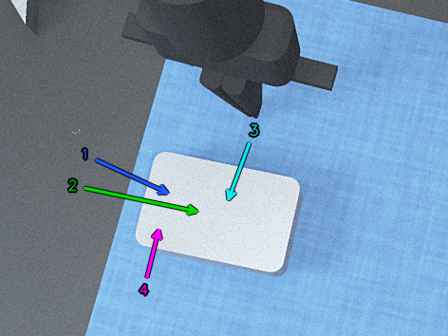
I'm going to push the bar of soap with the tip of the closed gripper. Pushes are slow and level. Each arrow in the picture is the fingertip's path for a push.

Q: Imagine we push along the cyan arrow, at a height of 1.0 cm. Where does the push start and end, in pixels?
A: From [249, 143] to [228, 198]

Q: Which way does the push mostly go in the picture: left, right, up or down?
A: down

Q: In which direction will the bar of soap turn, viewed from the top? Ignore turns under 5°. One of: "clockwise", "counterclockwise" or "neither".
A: neither
